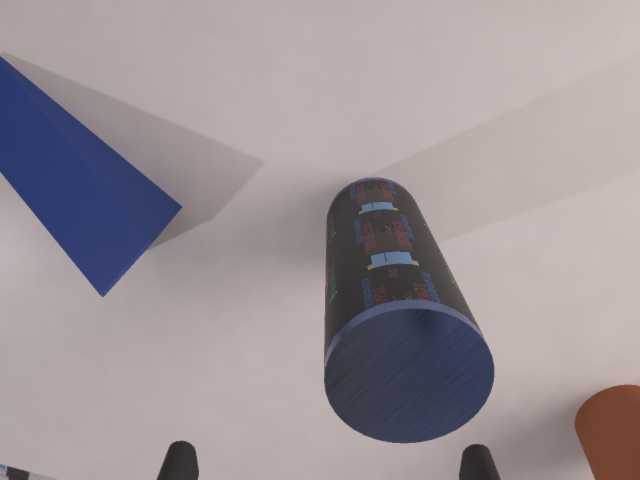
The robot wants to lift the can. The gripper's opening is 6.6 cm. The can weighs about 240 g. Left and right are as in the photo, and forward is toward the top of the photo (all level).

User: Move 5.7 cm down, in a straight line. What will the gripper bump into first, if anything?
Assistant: The can

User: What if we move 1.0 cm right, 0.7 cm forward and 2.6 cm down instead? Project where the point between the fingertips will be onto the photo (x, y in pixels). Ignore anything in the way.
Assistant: (363, 371)

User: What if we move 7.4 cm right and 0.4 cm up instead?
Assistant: (633, 478)
